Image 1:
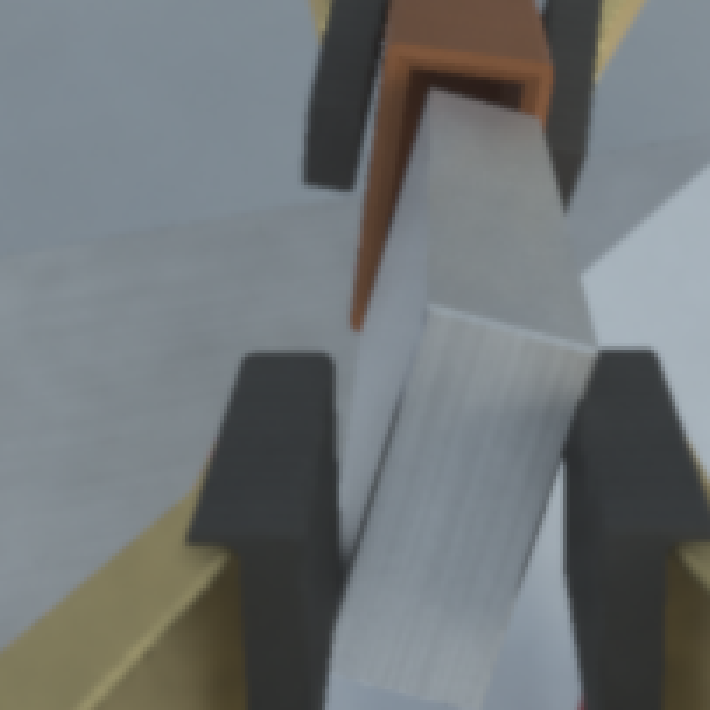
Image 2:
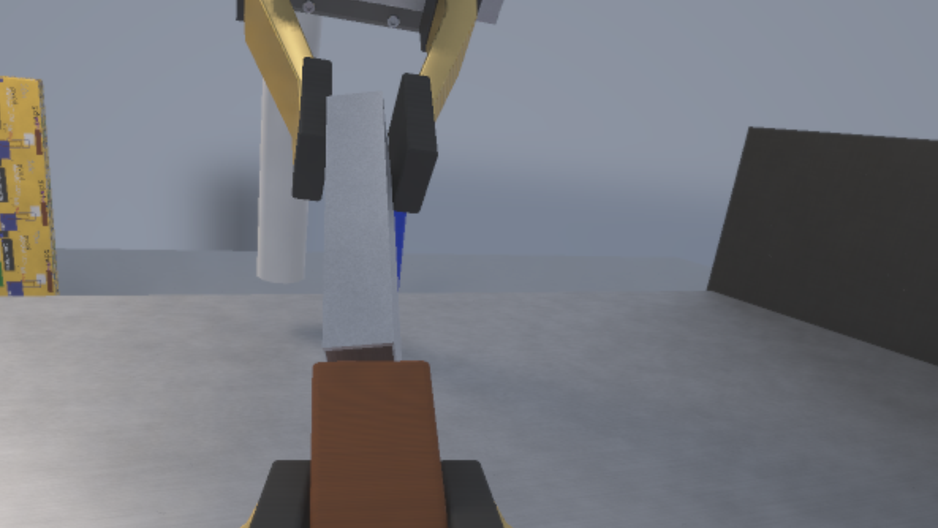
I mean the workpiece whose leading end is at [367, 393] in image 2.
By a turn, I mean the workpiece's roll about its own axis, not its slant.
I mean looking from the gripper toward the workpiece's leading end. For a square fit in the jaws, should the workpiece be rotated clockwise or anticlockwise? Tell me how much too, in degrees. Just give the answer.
Anticlockwise, 17 degrees
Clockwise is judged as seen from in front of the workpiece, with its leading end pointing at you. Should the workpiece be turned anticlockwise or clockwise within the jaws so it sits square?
Clockwise
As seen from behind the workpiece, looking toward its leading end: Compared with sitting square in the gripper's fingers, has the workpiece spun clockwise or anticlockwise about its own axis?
Clockwise
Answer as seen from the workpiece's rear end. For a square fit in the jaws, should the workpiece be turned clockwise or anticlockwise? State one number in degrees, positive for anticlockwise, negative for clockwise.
17
